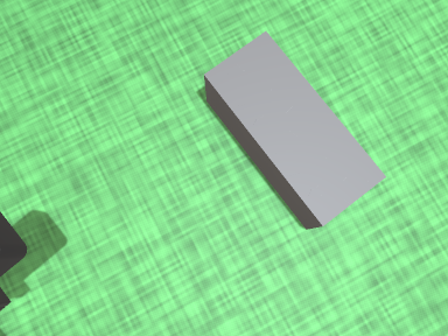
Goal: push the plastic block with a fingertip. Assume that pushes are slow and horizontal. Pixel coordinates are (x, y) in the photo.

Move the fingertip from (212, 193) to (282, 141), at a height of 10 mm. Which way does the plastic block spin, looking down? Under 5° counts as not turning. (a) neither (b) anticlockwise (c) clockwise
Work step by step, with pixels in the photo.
In the photo, it goes mostly right.
The center of mass is at (287, 135). Projected to the push's height, it's at (283, 141).
The push's line passes through the center of mass.
Pushing right, through the center of mass, slides it with almost no turn.
Answer: a
